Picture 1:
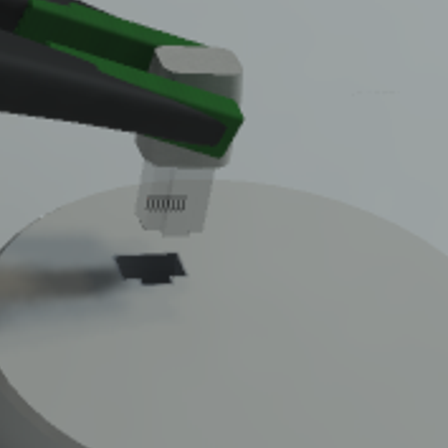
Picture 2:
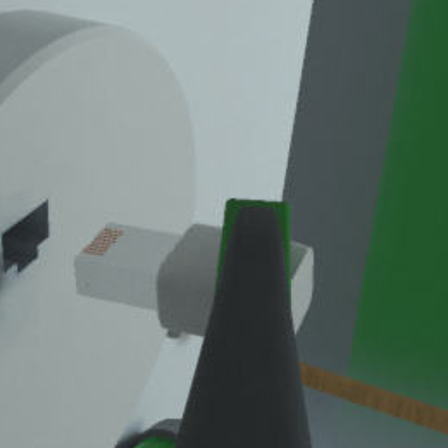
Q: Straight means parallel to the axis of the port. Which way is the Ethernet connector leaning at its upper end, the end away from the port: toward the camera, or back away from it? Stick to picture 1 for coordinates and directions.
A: Back away from it

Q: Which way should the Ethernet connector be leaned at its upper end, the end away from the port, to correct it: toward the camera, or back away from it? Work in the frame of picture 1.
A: Toward the camera

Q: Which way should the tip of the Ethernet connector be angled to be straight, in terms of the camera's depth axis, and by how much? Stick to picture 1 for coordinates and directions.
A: Away from the camera, 5°

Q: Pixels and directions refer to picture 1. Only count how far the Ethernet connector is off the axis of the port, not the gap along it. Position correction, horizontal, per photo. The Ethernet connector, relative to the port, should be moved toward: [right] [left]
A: Left

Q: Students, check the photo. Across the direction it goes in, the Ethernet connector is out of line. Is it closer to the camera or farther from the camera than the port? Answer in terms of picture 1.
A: Closer

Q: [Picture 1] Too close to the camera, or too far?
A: Too close.

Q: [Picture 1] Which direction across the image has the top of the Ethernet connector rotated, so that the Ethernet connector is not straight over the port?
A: Right

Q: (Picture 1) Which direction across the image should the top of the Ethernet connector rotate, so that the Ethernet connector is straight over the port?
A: Left
